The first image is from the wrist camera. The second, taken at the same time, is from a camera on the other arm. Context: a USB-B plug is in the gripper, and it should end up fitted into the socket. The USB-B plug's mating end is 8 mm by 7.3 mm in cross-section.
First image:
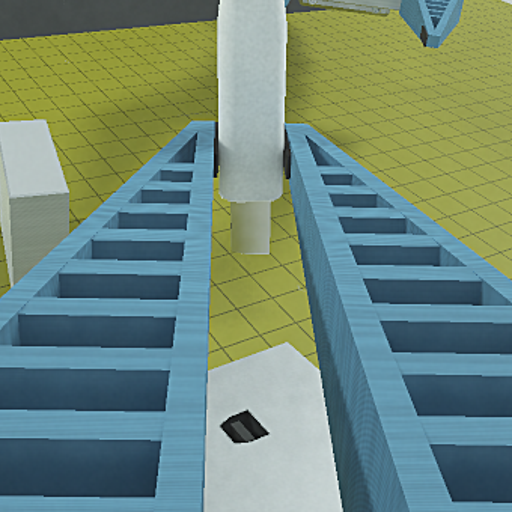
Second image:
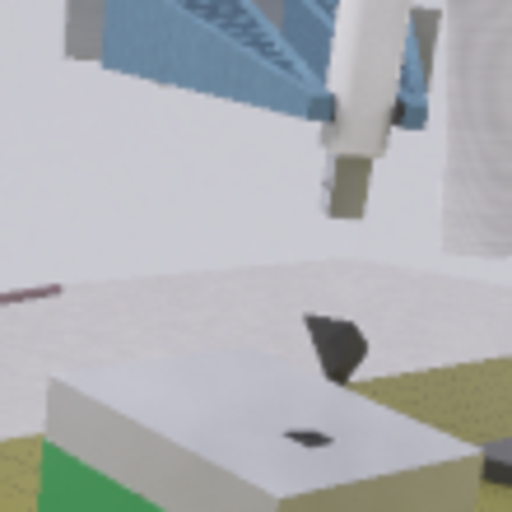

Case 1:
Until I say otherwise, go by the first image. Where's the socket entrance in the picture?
(242, 428)

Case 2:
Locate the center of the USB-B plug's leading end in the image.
(249, 244)

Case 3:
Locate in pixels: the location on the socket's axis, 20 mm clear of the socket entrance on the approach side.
(246, 350)

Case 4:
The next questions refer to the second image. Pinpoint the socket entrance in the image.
(309, 438)

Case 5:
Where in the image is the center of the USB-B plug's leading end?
(341, 216)

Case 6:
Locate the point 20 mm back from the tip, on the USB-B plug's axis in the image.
(358, 108)

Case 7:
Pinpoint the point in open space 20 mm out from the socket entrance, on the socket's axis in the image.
(323, 341)

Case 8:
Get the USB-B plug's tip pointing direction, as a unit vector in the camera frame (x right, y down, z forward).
[-0.13, 0.94, 0.32]

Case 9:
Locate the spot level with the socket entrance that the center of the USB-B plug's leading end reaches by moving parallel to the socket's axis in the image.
(310, 437)

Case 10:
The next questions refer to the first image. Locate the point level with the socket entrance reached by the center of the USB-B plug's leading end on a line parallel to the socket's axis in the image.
(242, 428)

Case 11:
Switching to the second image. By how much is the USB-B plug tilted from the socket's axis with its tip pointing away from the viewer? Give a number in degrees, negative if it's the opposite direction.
-2

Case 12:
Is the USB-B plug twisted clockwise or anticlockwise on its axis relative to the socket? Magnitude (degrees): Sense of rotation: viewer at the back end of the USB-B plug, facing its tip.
31° clockwise

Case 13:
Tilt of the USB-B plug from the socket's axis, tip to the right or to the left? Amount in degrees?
1° left

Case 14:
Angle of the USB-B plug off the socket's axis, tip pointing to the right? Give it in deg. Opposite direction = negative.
-1

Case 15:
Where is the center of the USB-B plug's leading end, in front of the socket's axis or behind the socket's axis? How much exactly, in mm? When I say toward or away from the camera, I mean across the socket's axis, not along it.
0 mm

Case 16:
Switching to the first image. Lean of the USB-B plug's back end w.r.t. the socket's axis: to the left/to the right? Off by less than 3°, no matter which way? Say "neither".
neither

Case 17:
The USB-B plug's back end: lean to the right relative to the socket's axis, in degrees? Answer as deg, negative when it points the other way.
-2
